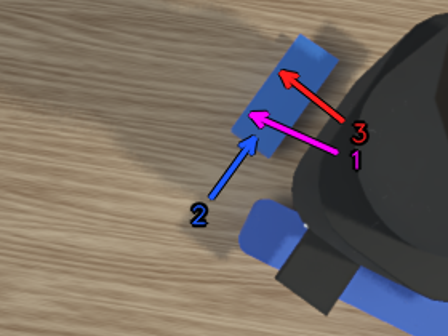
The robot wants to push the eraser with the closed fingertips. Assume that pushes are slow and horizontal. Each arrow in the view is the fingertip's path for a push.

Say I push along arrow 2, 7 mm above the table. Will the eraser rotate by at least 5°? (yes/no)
no

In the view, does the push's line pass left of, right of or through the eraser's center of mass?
Through it

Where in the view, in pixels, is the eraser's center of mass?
(284, 96)

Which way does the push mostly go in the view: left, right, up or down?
up

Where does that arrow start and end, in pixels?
From (211, 197) to (253, 138)
